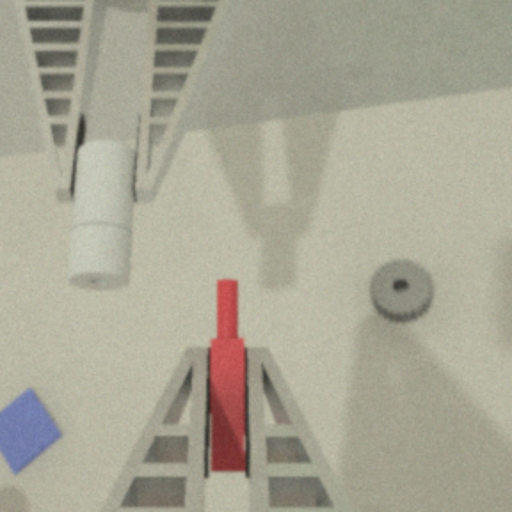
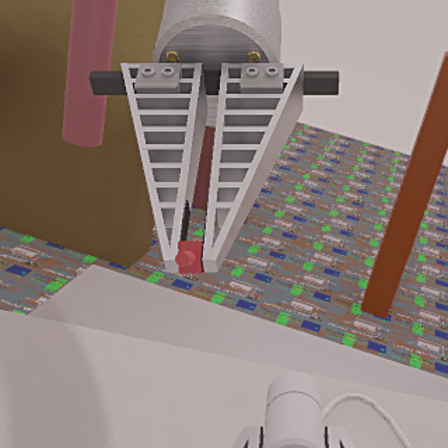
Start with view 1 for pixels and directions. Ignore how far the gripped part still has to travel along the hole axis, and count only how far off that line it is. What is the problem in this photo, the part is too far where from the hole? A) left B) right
B

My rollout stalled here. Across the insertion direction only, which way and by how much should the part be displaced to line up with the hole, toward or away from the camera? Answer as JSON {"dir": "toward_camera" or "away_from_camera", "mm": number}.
{"dir": "away_from_camera", "mm": 42.6}

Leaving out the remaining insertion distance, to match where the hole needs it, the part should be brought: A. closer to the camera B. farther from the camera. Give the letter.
B

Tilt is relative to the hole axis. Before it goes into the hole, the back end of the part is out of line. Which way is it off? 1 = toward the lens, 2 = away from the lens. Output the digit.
2

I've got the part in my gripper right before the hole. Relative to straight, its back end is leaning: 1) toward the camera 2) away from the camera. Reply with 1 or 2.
2
